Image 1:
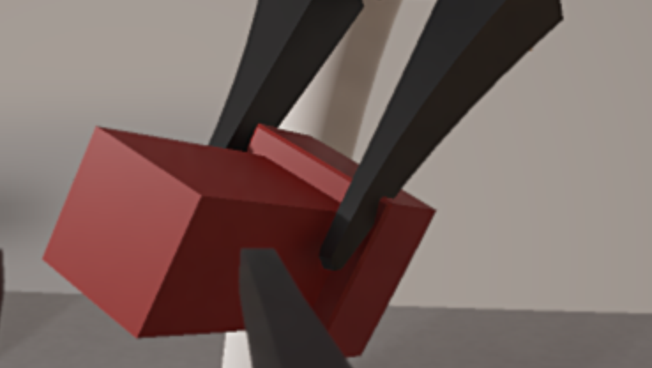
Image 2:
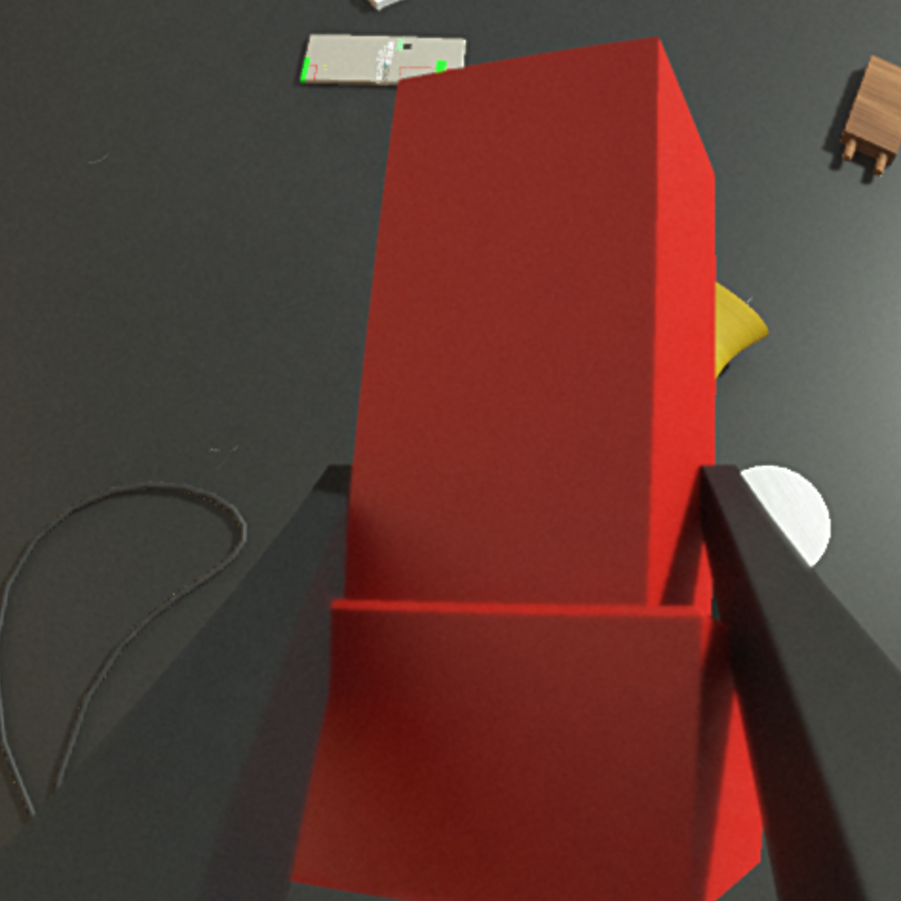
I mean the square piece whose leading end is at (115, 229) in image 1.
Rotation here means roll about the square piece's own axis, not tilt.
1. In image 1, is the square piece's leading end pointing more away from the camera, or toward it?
toward
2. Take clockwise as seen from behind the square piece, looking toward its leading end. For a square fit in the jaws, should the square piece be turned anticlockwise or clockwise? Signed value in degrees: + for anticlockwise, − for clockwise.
-20
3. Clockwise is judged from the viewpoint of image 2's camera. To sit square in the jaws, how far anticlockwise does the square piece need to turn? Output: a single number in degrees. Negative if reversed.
-20
